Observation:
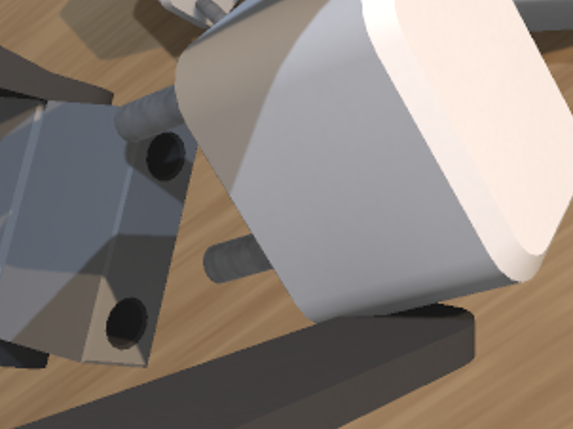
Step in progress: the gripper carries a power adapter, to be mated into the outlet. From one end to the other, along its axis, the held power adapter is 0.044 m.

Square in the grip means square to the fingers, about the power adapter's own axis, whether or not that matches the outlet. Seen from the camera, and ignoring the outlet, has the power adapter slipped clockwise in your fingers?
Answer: No

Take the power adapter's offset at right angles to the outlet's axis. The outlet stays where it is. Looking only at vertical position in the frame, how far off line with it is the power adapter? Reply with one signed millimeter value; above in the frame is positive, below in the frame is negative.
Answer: +5 mm

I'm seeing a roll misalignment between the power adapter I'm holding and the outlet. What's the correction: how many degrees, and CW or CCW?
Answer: 43° CW

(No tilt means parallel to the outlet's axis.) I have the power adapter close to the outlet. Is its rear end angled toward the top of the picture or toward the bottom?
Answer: Top
